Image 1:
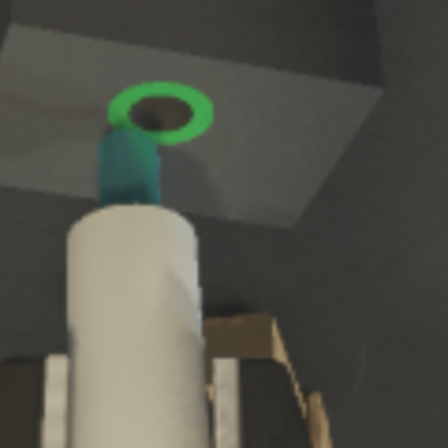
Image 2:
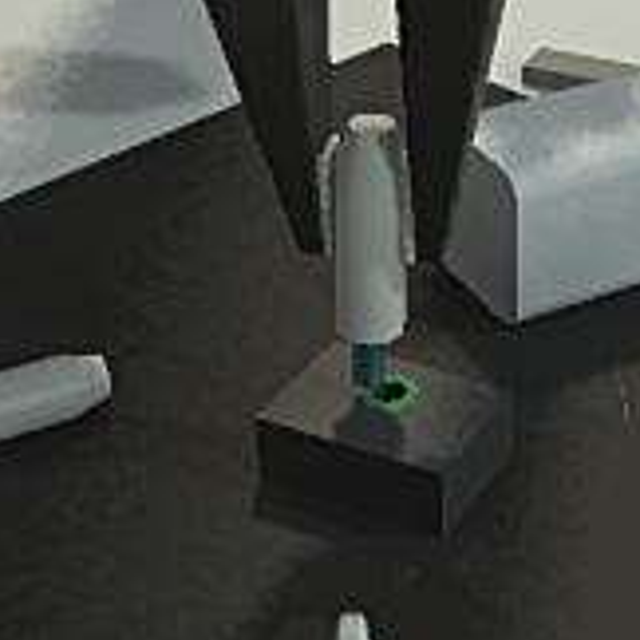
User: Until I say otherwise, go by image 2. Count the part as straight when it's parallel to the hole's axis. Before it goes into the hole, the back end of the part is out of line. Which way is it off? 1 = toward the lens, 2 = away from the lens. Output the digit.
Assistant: 2

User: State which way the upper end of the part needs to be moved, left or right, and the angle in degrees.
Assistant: Left, 3 degrees

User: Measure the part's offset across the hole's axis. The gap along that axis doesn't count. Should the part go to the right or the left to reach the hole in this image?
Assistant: The right
